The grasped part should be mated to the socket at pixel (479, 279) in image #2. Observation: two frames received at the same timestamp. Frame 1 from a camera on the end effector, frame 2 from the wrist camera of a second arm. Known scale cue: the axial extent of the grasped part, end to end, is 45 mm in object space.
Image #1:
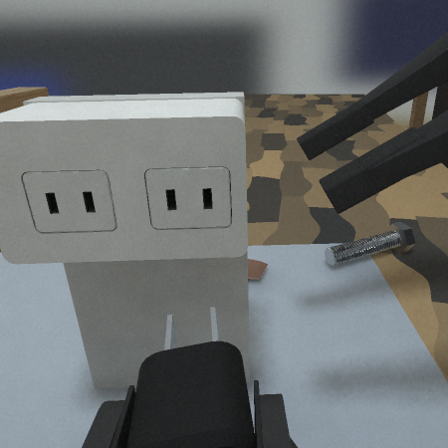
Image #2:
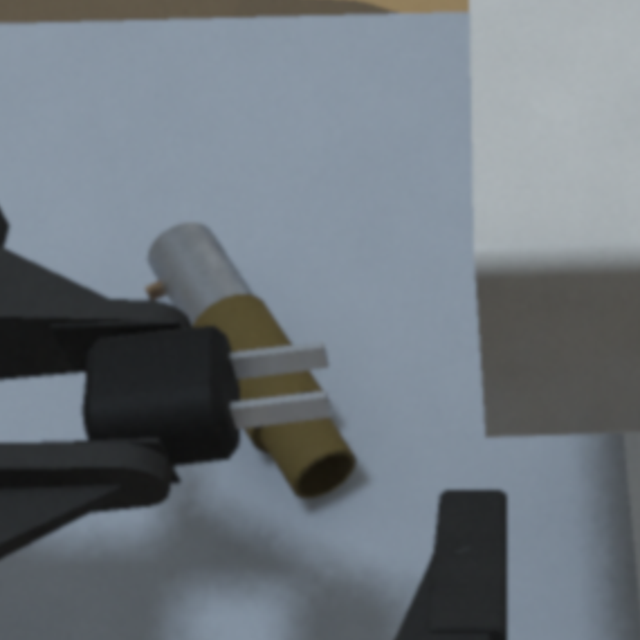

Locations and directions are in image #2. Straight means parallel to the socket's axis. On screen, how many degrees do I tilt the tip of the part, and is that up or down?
5°, down
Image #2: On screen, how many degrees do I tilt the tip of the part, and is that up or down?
5°, down
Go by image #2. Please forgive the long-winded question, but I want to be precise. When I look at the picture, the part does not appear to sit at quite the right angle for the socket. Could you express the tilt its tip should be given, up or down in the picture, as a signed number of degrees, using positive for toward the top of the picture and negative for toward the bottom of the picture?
-5°
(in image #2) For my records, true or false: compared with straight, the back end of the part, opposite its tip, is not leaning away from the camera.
True
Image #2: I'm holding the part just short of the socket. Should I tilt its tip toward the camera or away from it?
Toward the camera.
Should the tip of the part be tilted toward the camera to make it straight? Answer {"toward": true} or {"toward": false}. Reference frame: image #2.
{"toward": true}
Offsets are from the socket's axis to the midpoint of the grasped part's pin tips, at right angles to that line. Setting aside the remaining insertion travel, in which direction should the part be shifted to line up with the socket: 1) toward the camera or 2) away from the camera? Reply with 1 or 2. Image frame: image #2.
1
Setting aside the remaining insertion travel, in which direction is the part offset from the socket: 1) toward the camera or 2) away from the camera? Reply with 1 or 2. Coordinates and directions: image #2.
2
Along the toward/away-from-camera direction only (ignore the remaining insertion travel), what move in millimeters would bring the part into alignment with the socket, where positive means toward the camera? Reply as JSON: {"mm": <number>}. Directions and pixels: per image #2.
{"mm": 18.9}
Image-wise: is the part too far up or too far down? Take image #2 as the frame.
Too far down
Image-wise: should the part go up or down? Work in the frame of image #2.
Up
